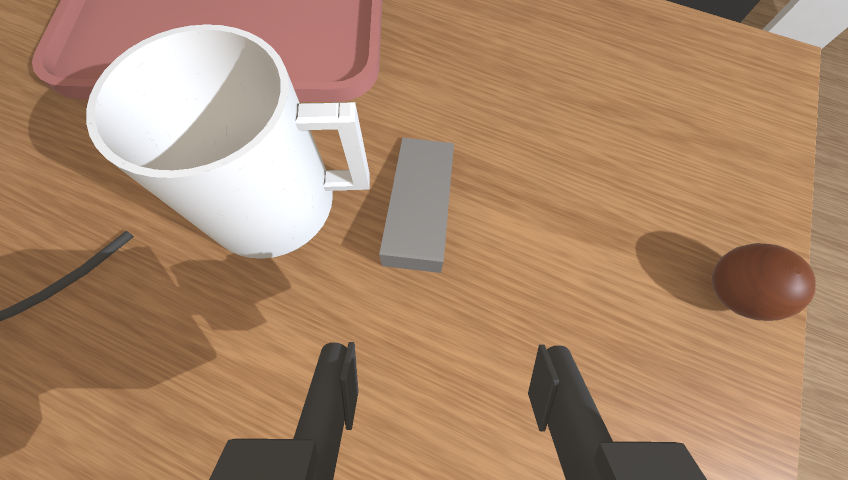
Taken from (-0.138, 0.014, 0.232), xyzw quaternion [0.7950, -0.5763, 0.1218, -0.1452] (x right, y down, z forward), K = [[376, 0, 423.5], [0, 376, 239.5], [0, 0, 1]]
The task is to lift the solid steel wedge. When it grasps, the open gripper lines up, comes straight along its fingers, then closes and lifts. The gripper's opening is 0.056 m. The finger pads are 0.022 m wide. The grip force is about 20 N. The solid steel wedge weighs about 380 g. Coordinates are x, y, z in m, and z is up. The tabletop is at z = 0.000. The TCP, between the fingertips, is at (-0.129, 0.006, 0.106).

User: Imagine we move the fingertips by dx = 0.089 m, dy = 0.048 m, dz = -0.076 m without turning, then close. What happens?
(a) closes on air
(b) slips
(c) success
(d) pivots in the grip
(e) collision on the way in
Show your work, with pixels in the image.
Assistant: Open fingertips: (355, 201) and (448, 203)
Their height above the table: 0.029 m
Way in: clear.
Between the pads: nothing. They close 0.004 m to the side of it.
Answer: a

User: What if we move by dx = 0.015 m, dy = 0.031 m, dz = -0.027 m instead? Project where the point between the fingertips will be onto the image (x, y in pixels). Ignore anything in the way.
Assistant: (377, 311)

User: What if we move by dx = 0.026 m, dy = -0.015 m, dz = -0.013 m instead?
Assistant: (501, 312)
